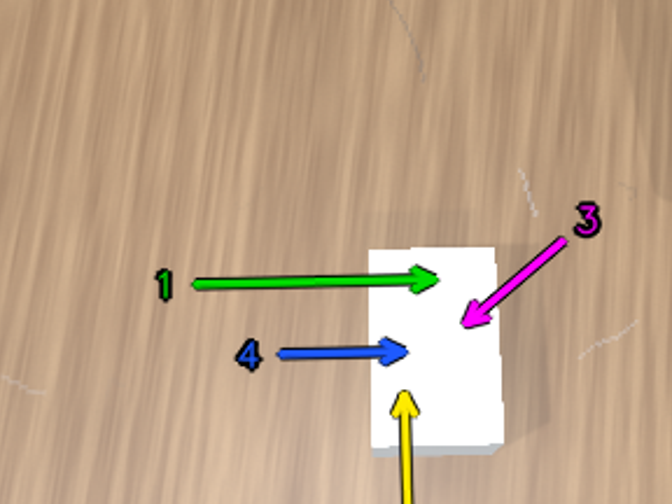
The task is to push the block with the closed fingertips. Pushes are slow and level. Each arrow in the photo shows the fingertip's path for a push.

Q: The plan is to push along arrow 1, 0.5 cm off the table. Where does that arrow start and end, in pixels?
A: From [196, 284] to [433, 279]

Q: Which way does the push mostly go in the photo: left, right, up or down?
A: right

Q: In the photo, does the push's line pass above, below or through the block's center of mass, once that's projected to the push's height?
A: Above it

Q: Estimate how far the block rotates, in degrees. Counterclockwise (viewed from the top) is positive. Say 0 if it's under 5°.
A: -44
